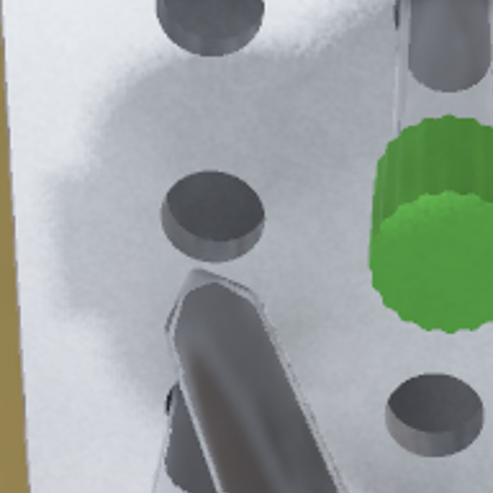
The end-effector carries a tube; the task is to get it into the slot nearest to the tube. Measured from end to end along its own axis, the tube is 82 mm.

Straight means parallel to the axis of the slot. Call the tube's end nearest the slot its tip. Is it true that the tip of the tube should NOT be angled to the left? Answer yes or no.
yes

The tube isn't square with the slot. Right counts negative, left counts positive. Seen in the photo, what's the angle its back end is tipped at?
-19°

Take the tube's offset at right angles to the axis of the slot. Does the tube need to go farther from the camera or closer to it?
Closer to the camera, by 0.9 mm.

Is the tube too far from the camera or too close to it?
Too far from the camera, by 0.9 mm.
